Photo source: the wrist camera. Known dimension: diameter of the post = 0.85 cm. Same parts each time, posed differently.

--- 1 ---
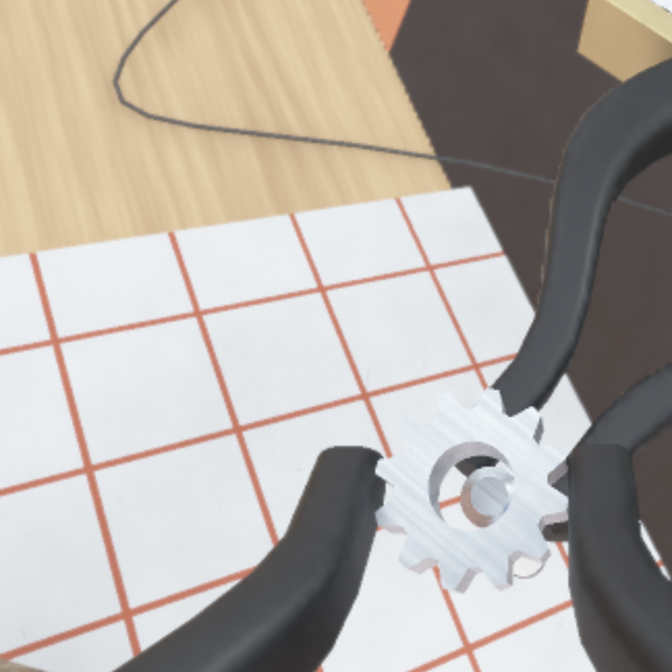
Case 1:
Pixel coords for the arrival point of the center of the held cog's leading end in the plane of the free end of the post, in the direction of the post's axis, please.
(488, 510)

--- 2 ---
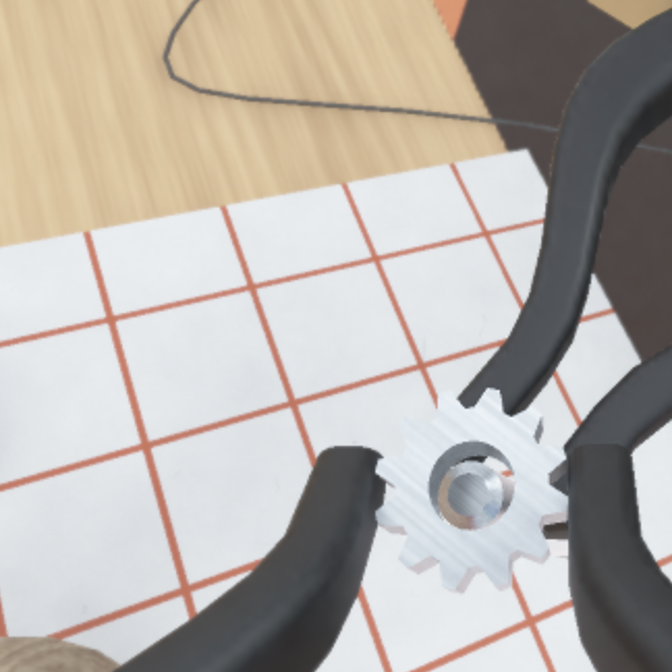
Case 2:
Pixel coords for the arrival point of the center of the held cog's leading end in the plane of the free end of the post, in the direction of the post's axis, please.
(482, 498)
